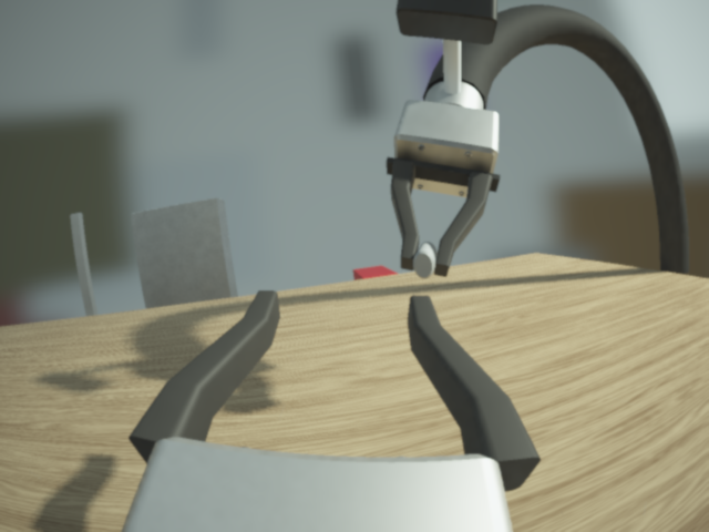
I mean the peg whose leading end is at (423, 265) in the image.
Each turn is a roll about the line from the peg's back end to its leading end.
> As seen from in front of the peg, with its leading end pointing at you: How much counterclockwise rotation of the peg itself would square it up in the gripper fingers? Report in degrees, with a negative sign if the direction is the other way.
-16
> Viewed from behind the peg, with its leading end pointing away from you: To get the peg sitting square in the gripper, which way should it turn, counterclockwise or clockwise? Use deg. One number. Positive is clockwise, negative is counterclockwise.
-16
